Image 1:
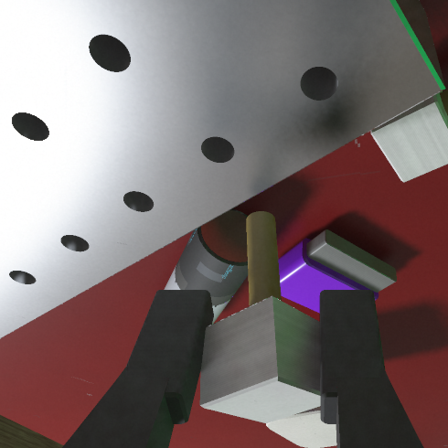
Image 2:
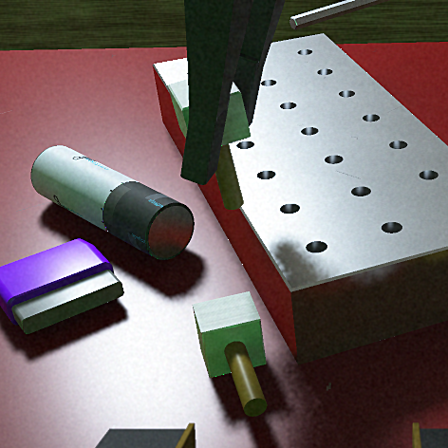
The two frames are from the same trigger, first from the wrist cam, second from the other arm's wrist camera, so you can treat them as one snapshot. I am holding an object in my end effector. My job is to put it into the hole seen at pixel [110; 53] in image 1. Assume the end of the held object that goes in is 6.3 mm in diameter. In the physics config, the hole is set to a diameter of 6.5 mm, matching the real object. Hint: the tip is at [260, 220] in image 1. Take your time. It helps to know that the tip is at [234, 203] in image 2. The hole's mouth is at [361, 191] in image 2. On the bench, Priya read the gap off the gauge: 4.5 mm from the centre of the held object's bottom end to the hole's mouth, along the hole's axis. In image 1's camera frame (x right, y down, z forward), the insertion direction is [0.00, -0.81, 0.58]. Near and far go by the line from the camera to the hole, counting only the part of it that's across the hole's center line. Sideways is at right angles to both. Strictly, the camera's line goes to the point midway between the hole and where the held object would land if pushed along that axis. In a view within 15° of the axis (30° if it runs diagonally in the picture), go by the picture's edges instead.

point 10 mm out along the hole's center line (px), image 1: [93, 89]
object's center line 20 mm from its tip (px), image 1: [265, 300]
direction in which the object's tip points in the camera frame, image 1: [-0.10, -0.84, 0.53]
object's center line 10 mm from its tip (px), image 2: [227, 177]
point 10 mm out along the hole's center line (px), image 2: [359, 164]
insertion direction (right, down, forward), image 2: [0.03, 0.82, 0.58]
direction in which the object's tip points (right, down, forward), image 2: [0.11, 0.76, 0.64]
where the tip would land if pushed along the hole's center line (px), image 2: [235, 216]
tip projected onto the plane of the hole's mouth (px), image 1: [262, 205]

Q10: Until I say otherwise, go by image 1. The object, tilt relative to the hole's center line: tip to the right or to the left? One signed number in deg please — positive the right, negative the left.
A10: -7

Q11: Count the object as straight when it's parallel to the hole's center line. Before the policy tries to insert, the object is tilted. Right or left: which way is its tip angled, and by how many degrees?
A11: Left, 7 degrees

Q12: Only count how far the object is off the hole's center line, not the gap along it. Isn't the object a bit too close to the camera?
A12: No

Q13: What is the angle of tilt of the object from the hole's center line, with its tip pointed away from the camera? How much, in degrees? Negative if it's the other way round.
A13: -1

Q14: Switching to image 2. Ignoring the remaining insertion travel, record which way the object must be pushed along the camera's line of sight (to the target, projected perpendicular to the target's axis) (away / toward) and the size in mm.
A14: Away, 8.9 mm

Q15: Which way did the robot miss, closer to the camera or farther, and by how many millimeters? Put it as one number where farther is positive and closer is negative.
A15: -8.9 mm

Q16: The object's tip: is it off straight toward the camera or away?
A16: Away, by 5°.

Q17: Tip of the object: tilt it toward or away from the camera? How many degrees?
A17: Toward, 5°
